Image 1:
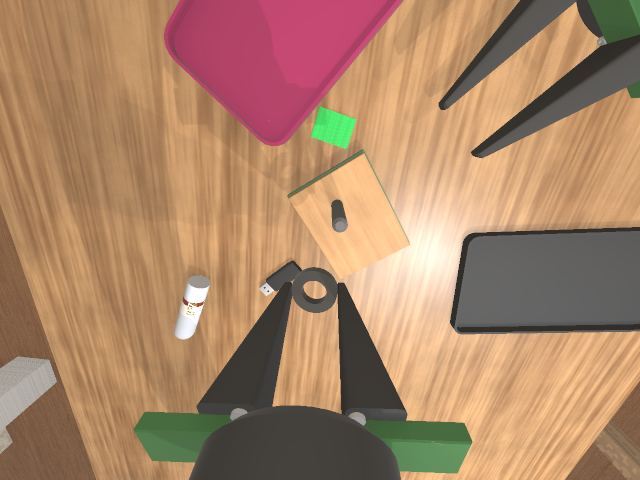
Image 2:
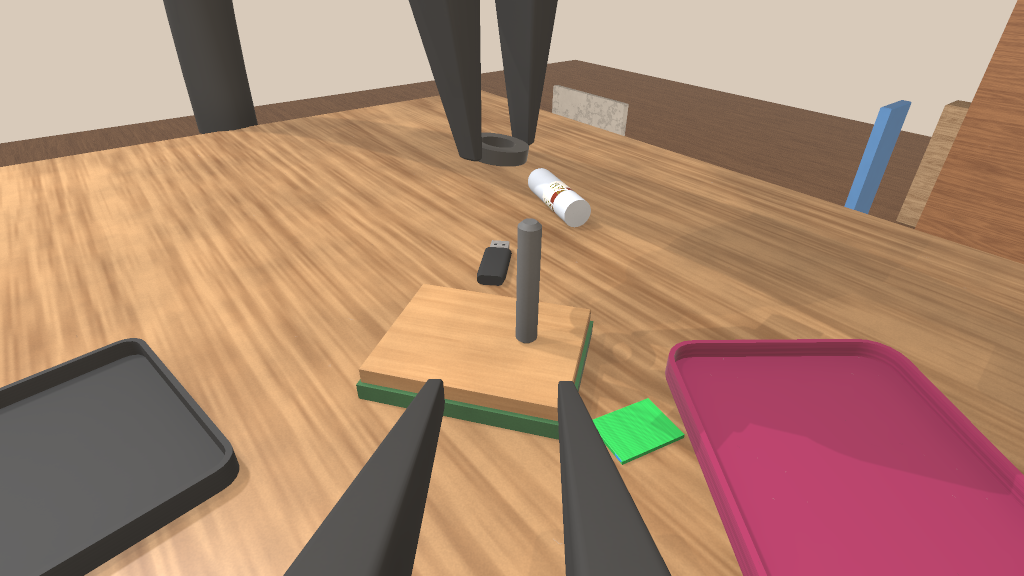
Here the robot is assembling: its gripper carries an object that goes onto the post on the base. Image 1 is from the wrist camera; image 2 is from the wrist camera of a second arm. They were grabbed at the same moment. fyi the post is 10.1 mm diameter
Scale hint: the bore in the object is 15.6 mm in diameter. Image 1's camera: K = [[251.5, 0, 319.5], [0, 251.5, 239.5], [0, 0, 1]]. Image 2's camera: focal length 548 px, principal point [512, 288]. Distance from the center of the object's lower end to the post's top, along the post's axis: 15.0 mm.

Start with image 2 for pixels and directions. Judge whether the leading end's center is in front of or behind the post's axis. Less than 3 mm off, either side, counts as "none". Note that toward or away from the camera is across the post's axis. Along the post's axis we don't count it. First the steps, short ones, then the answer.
Image 2: leading end at [496, 156], post at [530, 221]
Image 1: leading end at [315, 287], post at [340, 226]
Let g be the gap along the axis, d the offset away from image 2's camera, and s the offset to the right in image 2
s ≈ -15.0 mm
In image 2 it looks 28.9 mm out along the axis: 0.9 g + 0.43 d + 0.02 s = 28.9
In image 1 it looks -20.7 mm across the axis (right is positive): -0.81 d - 0.58 s = -20.7
Solving: g = 15.1 mm, d = 36.3 mm
So: Behind
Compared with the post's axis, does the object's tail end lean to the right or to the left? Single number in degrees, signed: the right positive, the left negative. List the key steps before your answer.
Leading end at [496, 156]
10 mm back along its center line: [499, 134]
If it were straight, that would be at [495, 133]
The difference has a component of 3.2 px to the right
At about 2.26 px/mm, that's 3.2 / 2.26 = 1.4 mm
Its tail end leans asin(1.4 / 10) = 8° that way, so its leading end points to the left
So: 8
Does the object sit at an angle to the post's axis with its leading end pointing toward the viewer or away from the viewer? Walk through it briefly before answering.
If it were straight, the object would be seen about 71° from end-on
It's seen about 73° from end-on
Its tail end leans 73 - 71 = 2° away from the viewer, so its leading end points toward the viewer
So: Toward
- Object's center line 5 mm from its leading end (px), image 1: [314, 291]
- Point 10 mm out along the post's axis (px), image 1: [340, 231]
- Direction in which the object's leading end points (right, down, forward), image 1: [0.15, -0.28, 0.95]
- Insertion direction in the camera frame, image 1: [0.03, -0.35, 0.94]
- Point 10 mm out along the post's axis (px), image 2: [530, 198]
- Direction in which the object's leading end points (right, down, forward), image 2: [-0.15, 0.85, 0.50]
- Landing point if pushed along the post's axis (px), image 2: [496, 187]
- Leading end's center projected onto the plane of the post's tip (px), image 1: [316, 276]
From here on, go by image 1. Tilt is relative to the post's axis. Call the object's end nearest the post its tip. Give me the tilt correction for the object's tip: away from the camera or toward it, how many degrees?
Toward the camera, 4°
